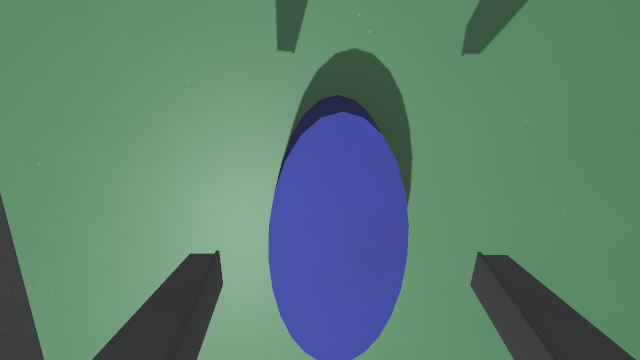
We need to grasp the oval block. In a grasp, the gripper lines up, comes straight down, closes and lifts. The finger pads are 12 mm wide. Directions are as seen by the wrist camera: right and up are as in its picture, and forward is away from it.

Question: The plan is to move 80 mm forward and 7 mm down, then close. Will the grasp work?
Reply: Yes.

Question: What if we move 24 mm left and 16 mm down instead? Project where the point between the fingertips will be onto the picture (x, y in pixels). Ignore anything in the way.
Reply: (265, 325)

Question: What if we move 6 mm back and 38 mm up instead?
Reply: (350, 131)

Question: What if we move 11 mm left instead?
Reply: (308, 268)

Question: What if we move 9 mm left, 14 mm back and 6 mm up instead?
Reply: (317, 256)

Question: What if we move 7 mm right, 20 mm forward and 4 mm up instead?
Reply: (365, 242)

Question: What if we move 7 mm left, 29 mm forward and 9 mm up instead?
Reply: (322, 223)
